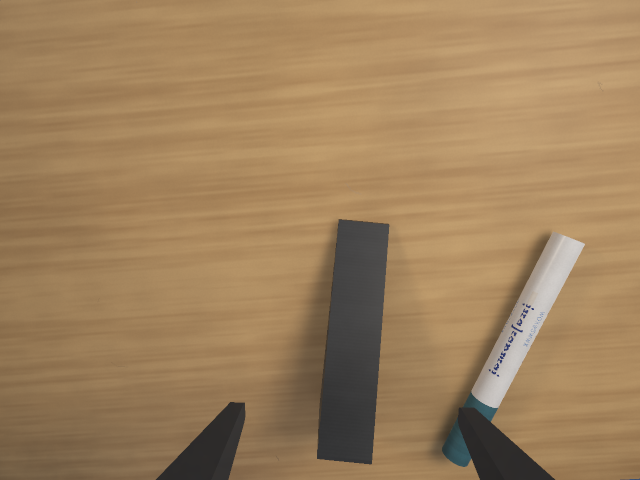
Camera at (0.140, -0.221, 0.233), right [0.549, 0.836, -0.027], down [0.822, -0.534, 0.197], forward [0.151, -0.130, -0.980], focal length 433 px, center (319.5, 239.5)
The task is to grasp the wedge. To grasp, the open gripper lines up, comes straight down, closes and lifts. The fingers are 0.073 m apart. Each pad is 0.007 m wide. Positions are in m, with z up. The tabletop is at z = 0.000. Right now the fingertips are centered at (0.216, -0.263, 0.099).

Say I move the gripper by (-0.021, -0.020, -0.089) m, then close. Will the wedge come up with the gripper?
No
